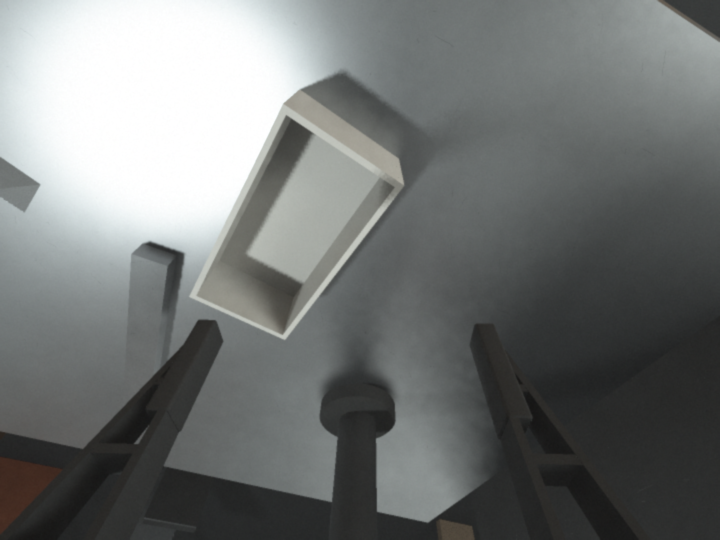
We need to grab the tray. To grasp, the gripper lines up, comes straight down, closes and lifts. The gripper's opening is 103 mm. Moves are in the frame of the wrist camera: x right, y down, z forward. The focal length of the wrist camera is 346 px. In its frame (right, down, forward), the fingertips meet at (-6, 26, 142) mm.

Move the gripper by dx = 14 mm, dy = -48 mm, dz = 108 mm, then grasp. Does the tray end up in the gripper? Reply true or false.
true

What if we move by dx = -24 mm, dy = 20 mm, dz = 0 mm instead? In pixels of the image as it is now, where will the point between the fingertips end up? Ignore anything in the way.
(286, 381)

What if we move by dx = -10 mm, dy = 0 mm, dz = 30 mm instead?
(326, 321)
